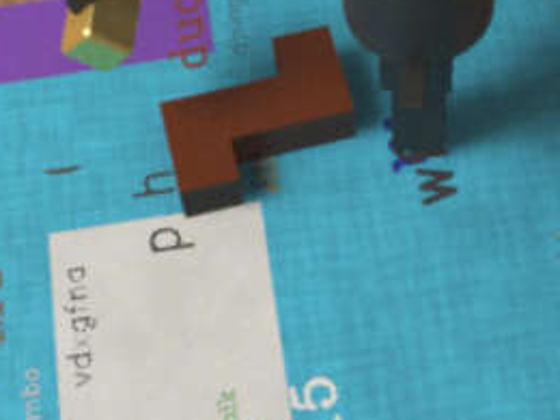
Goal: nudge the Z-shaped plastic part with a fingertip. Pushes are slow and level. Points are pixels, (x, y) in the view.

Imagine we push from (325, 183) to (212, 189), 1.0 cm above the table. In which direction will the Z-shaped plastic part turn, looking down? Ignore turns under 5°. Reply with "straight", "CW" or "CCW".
CW
